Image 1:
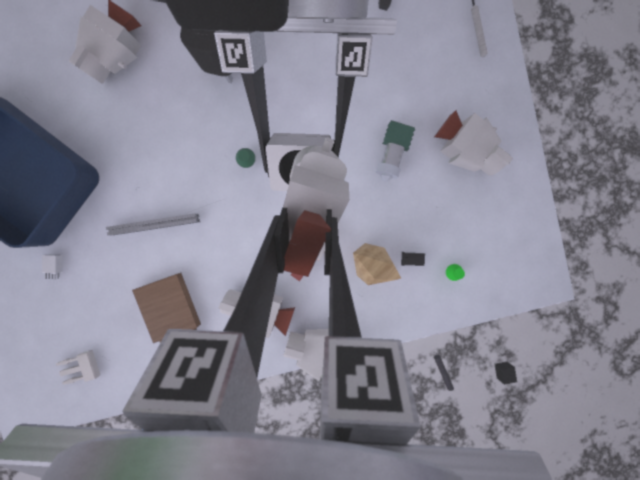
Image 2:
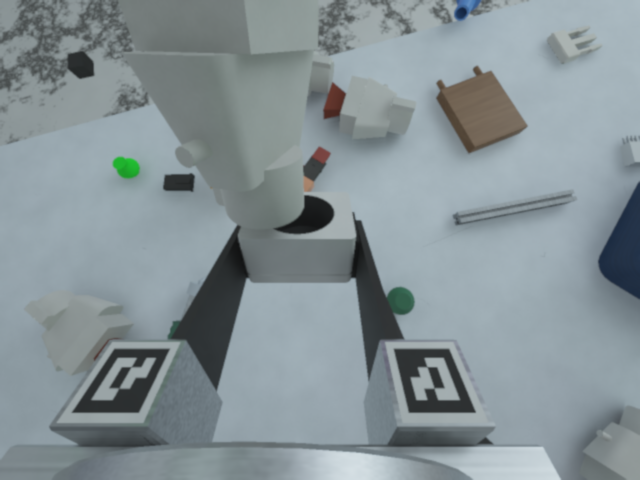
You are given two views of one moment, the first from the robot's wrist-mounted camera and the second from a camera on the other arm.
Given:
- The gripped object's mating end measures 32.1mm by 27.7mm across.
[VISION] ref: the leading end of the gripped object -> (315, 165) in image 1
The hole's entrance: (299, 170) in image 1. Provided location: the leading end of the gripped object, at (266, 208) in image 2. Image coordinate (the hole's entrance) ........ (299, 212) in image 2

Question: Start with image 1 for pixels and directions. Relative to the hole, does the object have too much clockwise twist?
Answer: Yes.

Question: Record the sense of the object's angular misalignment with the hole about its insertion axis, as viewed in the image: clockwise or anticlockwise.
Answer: clockwise

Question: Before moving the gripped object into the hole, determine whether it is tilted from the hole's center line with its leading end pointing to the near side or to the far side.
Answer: Near side

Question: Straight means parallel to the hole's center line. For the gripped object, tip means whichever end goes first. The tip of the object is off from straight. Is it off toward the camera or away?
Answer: toward

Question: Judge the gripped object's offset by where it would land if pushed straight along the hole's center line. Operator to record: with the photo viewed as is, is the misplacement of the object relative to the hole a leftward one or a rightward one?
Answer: Rightward

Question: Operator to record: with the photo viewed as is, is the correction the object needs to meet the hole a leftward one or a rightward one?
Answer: Leftward

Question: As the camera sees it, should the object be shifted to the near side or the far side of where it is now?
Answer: the far side
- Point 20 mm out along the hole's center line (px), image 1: (295, 184)
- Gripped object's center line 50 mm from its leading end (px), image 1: (309, 211)
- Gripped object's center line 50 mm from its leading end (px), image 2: (241, 31)
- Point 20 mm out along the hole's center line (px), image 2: (296, 164)
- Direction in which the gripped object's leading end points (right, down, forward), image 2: [-0.01, 0.79, 0.62]
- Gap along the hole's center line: 5.9 mm
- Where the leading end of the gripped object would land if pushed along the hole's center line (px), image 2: (268, 221)
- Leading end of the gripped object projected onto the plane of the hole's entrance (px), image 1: (315, 162)

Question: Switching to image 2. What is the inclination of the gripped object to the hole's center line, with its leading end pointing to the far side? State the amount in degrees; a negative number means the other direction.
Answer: -2
